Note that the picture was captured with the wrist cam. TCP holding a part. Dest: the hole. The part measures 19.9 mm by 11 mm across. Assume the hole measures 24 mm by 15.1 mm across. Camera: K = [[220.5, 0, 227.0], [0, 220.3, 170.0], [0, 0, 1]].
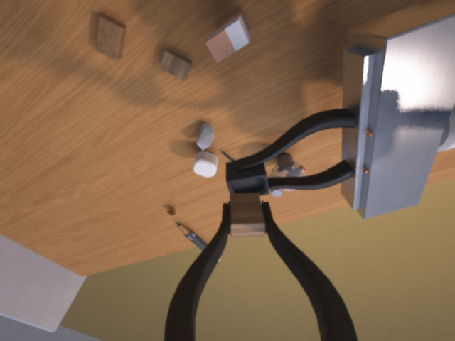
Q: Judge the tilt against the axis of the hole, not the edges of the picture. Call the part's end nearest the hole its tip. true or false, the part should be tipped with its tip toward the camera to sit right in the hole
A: true

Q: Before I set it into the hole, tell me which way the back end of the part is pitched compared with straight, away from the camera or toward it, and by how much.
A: Toward the camera by 9°

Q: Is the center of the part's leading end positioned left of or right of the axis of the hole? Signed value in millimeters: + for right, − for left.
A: -4

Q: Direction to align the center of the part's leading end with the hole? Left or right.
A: right

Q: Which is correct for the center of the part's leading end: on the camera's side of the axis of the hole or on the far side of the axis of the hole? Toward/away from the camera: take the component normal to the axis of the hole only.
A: camera's side

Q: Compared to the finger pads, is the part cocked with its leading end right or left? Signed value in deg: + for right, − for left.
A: -1

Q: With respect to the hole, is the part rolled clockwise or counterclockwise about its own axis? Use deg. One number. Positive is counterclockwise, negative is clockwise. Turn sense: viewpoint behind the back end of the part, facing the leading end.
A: -10

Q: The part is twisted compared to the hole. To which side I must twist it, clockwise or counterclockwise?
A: Counterclockwise
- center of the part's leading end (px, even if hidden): [244, 199]
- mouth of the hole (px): [248, 188]
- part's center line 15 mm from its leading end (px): [246, 213]
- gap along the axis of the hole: 17 mm
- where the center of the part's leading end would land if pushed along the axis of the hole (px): [242, 182]
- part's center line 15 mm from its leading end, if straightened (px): [246, 216]
